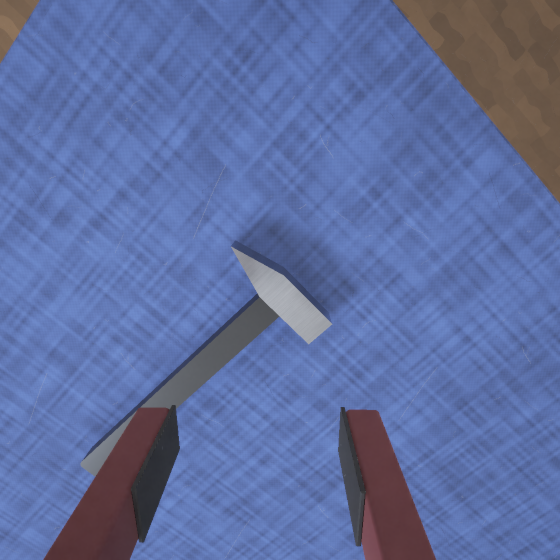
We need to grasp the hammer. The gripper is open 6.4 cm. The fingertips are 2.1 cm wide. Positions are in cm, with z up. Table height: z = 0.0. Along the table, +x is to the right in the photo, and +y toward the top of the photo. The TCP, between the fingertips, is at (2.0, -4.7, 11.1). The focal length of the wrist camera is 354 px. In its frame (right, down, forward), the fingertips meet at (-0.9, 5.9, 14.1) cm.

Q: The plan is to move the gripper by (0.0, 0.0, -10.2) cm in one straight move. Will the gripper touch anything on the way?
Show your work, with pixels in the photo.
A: Path of the gripper's tip: (258, 428) to (269, 324)
Height above the table: 11.1 cm to 0.9 cm
After 9.1 cm, a finger hits the hammer at (319, 316).
Answer: Yes.

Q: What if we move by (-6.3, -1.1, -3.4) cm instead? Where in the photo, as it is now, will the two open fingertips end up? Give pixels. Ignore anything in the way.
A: (75, 397) and (202, 398)

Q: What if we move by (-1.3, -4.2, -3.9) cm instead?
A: (180, 442) and (299, 443)

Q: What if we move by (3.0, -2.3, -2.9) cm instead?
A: (259, 426) and (389, 427)

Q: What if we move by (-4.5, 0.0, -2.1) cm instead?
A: (93, 394) and (232, 395)
